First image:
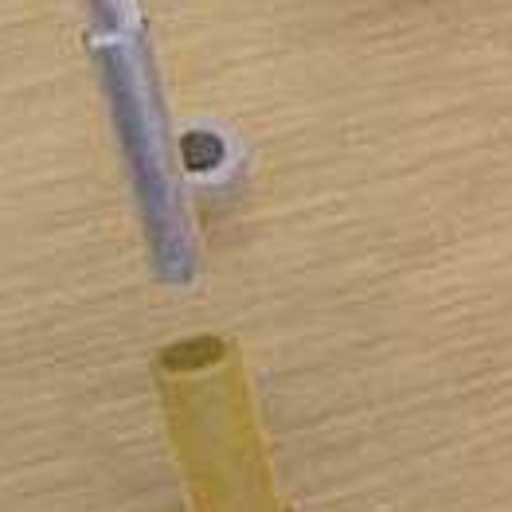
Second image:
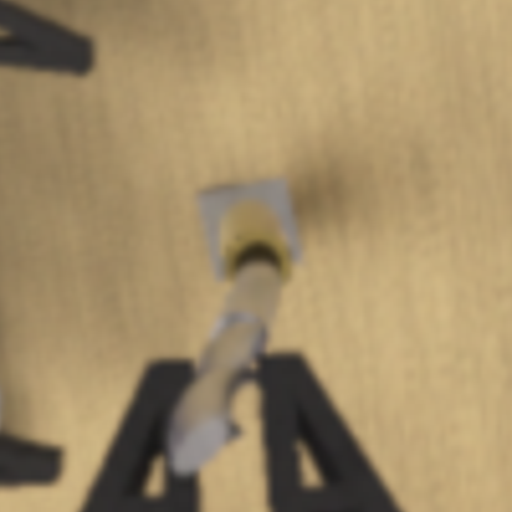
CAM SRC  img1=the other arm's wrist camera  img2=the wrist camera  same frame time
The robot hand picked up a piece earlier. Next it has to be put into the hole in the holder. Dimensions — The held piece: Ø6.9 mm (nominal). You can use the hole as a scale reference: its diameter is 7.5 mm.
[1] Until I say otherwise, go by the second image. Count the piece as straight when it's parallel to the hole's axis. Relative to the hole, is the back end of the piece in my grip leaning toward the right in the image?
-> No
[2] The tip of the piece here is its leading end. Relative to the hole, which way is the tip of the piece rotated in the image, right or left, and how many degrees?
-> Right, 7.4 degrees
